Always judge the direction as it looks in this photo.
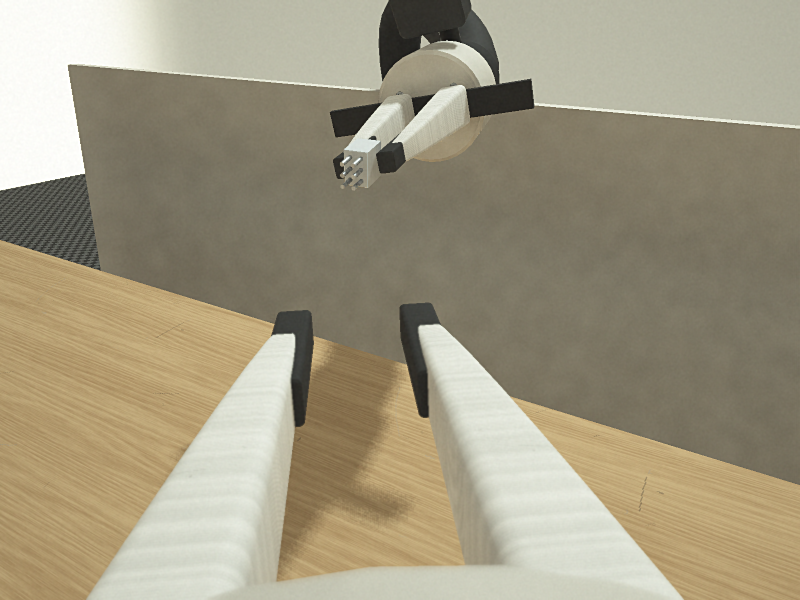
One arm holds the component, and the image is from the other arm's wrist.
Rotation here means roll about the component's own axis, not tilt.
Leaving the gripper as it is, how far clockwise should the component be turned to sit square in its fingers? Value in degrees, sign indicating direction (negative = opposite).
-13
